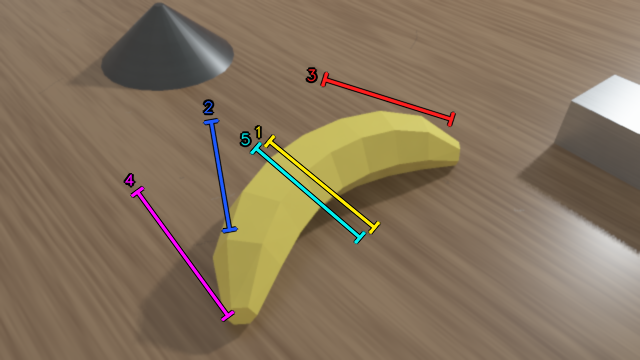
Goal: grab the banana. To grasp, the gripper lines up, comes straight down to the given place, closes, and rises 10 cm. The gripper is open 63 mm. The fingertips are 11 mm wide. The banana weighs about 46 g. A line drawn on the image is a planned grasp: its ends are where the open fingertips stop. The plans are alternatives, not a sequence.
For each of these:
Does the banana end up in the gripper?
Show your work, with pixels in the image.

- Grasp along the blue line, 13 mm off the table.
Open fingertips: [211, 121] and [229, 229]
Way in: a finger hits the banana at [239, 208].
Answer: No

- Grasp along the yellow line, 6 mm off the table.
Open fingertips: [269, 141] and [374, 227]
Way in: clear.
The fingers overlap it by 18 mm from their tips.
Width at the pads: 28 mm
Once gripped, the pads press on it about 5° from head-on.
Weight: about 46 g
Center of mass: [327, 179], 7 mm horizontally from the middle of where it's gripped
The pads can hold that.
Answer: Yes

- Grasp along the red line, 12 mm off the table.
Open fingertips: [324, 79] and [451, 119]
Way in: clear.
Between the pads: nothing. They close 6 mm to the side of it.
Answer: No

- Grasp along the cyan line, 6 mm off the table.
Open fingertips: [255, 148] and [359, 237]
Way in: clear.
The fingers overlap it by 18 mm from their tips.
Width at the pads: 29 mm
Once gripped, the pads press on it about 10° from head-on.
Weight: about 46 g
Center of mass: [327, 179], 9 mm horizontally from the middle of where it's gripped
The pads can hold that.
Answer: Yes
